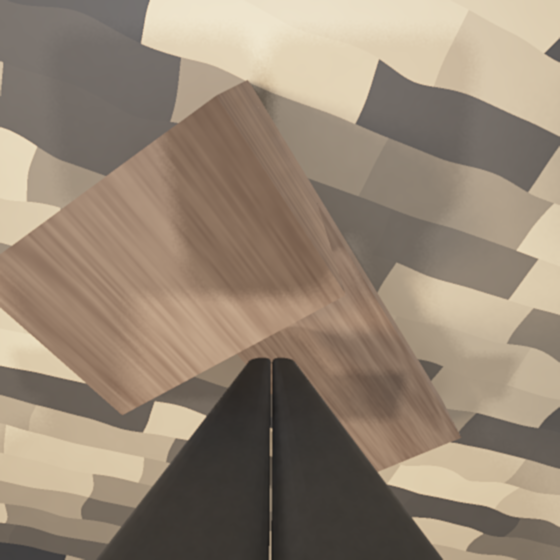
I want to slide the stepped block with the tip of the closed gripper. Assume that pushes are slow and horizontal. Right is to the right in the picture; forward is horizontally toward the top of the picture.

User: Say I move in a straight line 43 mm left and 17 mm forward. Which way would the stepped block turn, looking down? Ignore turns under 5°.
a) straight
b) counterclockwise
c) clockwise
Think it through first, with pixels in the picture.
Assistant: The push goes from (271, 365) to (59, 302).
In the picture, it goes mostly left.
The center of mass is at (275, 294). Projected to the push's height, it's at (275, 335).
The push's line passes below the center of mass.
Pushing left, below the center of mass, turns it clockwise.
Answer: c
